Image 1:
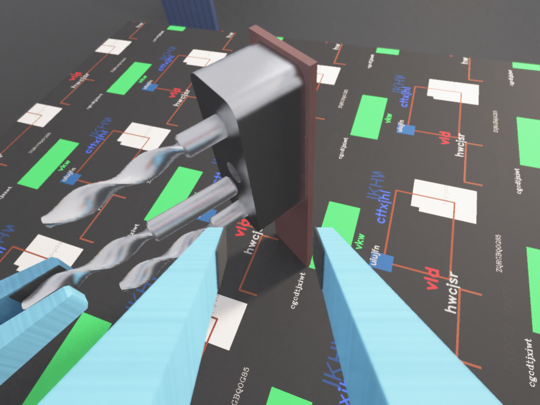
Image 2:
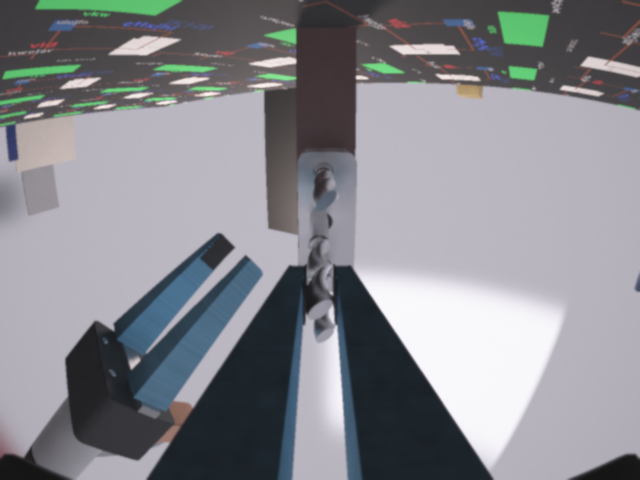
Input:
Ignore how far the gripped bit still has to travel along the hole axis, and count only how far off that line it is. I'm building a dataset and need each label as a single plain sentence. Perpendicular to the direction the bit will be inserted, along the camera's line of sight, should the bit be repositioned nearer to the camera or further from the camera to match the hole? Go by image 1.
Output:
It should be repositioned nearer to the camera.

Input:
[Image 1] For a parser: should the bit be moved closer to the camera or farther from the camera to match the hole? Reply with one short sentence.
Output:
It should be moved closer to the camera.

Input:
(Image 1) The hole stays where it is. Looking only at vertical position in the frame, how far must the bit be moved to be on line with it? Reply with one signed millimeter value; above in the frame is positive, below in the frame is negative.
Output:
+5.1 mm

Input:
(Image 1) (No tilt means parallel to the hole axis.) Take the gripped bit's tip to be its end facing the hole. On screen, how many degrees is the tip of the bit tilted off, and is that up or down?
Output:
2°, down

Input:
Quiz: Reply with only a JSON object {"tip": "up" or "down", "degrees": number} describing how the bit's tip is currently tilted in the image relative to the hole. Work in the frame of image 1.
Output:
{"tip": "down", "degrees": 2}

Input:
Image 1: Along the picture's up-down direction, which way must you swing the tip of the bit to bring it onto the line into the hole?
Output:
Upward
